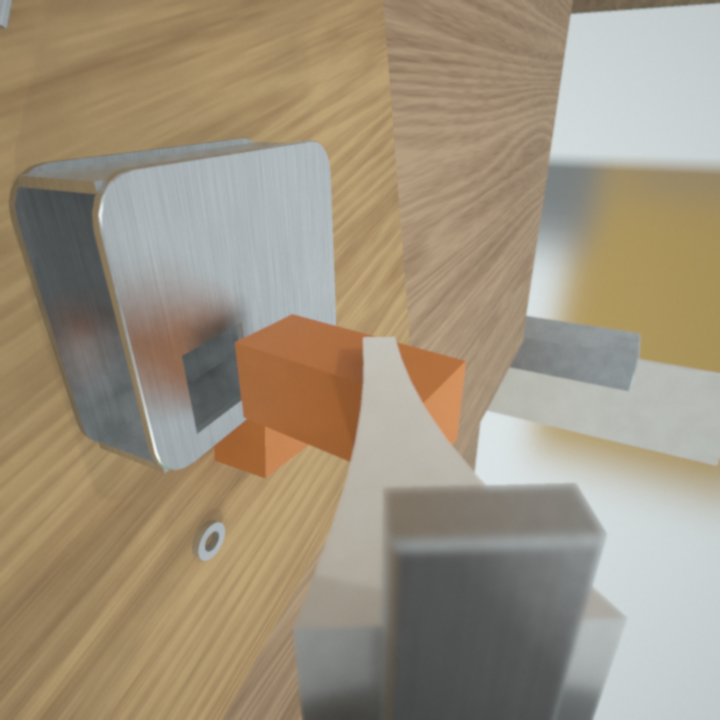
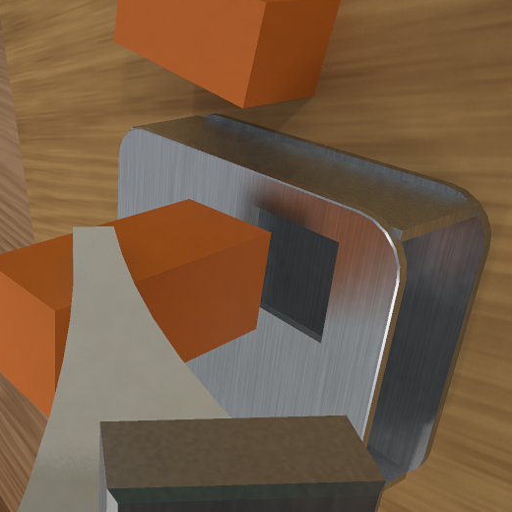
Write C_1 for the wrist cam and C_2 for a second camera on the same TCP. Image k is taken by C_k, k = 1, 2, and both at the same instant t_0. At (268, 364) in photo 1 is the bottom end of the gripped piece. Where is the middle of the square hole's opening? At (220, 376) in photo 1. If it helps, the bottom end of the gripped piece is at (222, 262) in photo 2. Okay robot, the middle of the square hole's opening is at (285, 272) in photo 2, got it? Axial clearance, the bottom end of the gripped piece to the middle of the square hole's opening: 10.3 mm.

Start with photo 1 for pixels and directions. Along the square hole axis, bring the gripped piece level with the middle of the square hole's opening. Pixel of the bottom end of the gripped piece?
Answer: (245, 358)

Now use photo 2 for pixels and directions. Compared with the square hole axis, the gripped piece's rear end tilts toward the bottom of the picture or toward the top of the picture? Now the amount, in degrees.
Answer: Down, 3°

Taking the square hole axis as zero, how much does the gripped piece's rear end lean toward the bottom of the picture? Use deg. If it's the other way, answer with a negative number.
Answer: 3

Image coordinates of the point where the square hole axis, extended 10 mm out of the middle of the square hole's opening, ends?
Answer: (258, 281)

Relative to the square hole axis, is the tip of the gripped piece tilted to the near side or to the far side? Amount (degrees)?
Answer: Far side, 5°

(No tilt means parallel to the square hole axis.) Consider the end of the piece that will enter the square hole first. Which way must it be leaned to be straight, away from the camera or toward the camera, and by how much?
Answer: Toward the camera, 5°

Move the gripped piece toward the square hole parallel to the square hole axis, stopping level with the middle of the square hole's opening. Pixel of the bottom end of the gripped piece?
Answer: (249, 254)

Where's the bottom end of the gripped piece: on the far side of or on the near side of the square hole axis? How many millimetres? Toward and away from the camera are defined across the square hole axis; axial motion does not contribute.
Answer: Far side, 11.5 mm

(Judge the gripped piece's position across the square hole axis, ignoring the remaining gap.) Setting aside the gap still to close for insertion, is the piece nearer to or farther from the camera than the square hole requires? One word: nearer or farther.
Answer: farther

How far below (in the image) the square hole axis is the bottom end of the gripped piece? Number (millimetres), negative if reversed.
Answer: -8.1

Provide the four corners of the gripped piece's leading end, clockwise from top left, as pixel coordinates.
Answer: (189, 198), (271, 232), (256, 328), (181, 287)

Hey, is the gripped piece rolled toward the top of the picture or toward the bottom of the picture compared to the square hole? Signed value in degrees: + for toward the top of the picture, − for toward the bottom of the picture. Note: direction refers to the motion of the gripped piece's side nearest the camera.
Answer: -1

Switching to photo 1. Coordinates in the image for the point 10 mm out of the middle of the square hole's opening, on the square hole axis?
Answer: (243, 382)

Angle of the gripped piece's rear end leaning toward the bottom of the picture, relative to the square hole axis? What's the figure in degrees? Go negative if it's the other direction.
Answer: 4

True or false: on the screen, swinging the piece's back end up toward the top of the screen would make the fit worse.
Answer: False

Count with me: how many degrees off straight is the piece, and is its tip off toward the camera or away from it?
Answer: 4 degrees, away from the camera.
